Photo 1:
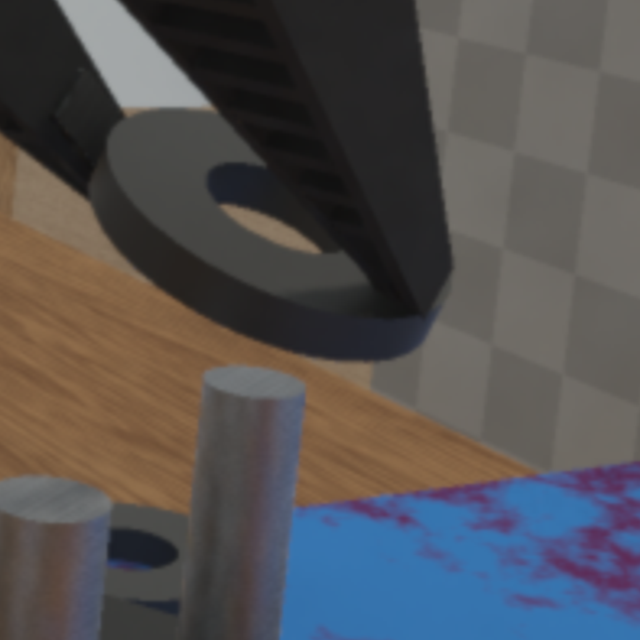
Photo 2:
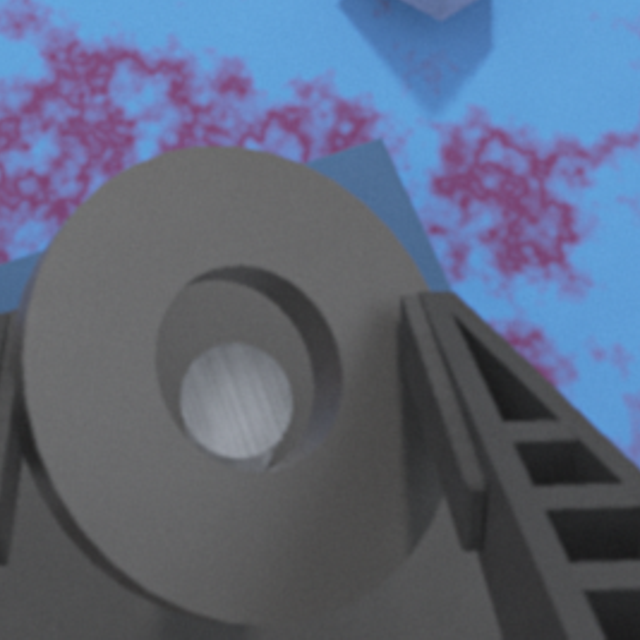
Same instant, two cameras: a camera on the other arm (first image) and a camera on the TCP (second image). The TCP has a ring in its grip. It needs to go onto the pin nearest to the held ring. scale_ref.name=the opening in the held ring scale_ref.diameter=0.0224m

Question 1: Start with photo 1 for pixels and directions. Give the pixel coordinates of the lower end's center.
x=260, y=249
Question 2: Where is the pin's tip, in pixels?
x=254, y=381
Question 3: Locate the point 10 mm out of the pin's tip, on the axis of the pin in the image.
x=261, y=313
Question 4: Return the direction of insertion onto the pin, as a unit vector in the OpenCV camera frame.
[-0.09, 0.99, 0.12]
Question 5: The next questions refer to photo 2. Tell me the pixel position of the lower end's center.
x=225, y=375
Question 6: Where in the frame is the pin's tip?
x=236, y=399
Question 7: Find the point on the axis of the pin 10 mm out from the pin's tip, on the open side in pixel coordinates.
x=237, y=388
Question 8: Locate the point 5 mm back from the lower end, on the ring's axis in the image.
x=242, y=368
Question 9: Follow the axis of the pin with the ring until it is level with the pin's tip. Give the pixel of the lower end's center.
x=224, y=398
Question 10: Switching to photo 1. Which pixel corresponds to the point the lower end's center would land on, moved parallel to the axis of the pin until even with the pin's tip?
x=247, y=378
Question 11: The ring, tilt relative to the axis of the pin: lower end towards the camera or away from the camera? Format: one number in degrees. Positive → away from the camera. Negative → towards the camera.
14
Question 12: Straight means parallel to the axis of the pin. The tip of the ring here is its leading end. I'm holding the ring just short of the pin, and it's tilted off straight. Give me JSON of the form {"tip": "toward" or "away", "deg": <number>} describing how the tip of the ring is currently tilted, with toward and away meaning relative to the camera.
{"tip": "away", "deg": 14}
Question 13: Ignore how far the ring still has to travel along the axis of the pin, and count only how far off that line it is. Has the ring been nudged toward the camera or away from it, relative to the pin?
Away from it
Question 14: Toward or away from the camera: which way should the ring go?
Toward the camera
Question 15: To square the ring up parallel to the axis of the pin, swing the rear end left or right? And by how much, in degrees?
left, 17 degrees
